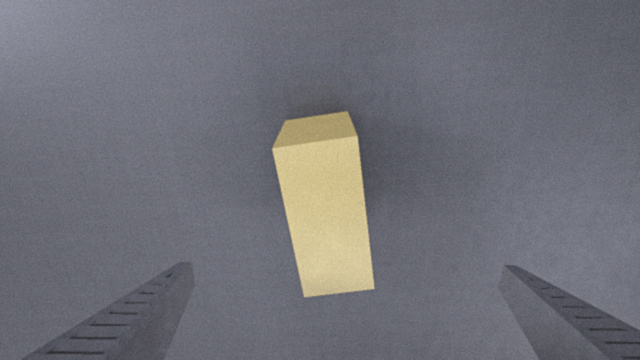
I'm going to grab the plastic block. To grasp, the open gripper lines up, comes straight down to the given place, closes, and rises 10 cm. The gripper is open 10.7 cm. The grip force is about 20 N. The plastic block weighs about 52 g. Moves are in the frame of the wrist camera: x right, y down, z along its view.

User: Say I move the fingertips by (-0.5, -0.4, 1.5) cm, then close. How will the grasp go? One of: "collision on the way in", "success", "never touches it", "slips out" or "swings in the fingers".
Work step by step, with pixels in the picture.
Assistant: Open fingertips: (195, 251) and (468, 254)
Their height above the table: 2.6 cm
Way in: clear.
The fingers overlap it by 1.3 cm from their tips.
Width at the pads: 2.7 cm
Once gripped, the pads press on it head-on.
Weight: about 52 g
Center of mass: (326, 199), 2.1 cm horizontally from the middle of where it's gripped
The pads can hold that.
Answer: success
